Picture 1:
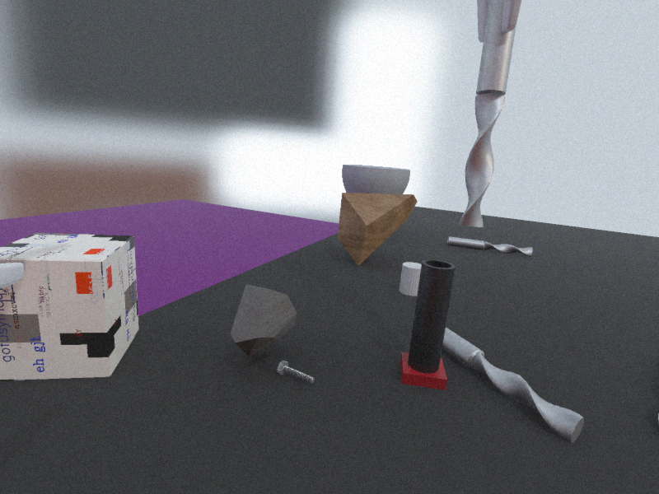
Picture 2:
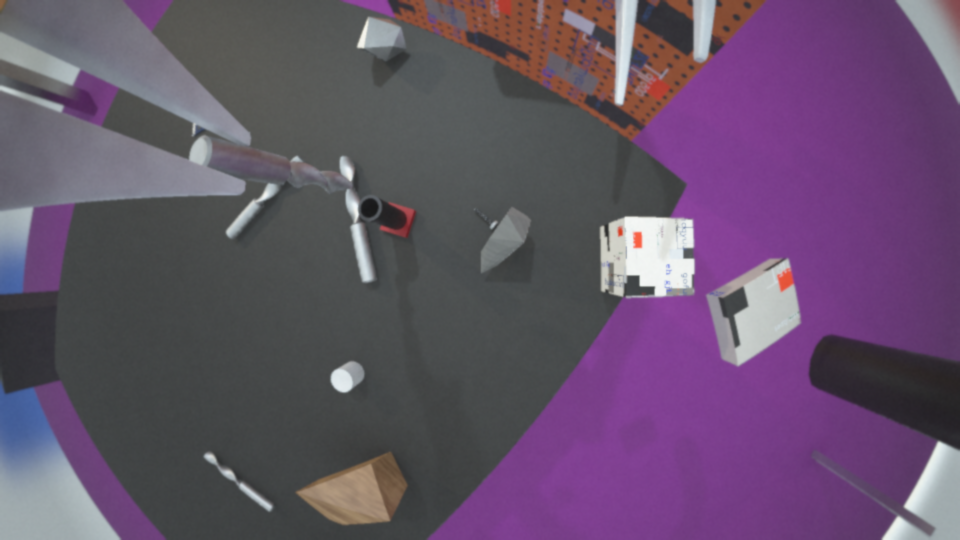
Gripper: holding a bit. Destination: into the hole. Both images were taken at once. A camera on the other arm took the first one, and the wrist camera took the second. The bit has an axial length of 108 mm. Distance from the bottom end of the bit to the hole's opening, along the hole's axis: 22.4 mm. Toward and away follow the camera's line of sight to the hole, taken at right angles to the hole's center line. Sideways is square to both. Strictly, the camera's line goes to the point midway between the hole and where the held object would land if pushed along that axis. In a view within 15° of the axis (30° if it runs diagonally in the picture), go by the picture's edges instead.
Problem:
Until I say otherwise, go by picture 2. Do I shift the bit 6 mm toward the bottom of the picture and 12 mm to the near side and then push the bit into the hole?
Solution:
Not yet. Tilt the bit's rear end 6° toward the top of the picture, pivoting on its leading end. Then make that move, and push it straight in.
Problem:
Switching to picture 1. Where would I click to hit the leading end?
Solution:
(470,226)
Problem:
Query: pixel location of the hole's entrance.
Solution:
(438,264)
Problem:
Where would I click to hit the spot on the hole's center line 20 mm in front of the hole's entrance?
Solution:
(444,225)
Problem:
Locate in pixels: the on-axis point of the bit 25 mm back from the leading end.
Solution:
(478,172)
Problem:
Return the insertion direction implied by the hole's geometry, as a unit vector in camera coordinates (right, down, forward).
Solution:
[-0.08, 0.97, 0.25]
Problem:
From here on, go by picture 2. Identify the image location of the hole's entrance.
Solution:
(369,207)
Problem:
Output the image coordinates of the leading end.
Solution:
(343,185)
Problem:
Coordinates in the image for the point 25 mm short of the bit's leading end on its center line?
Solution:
(321,180)
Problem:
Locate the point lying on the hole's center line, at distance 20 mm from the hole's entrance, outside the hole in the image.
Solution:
(356,202)
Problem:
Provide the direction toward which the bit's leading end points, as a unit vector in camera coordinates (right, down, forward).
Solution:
[0.12, -0.11, 0.99]
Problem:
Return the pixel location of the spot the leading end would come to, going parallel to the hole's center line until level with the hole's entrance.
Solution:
(358,192)
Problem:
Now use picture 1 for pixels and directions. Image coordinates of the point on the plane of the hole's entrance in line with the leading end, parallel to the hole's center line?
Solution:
(463,270)
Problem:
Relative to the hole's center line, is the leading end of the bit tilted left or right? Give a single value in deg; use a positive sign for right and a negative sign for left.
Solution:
+1
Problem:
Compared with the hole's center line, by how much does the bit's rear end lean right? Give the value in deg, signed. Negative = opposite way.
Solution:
-1
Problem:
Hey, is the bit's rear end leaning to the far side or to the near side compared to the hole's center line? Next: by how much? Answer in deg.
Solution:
6° to the far side
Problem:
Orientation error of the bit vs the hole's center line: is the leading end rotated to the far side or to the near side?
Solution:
near side
